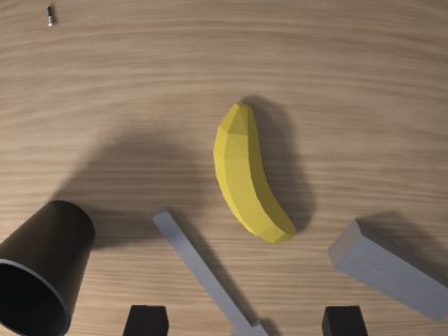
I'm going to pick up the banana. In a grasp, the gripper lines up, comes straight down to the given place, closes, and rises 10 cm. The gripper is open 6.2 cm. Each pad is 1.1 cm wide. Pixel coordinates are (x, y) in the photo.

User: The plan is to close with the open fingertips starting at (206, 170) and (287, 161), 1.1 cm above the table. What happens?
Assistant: It's held firmly, and lifts cleanly.
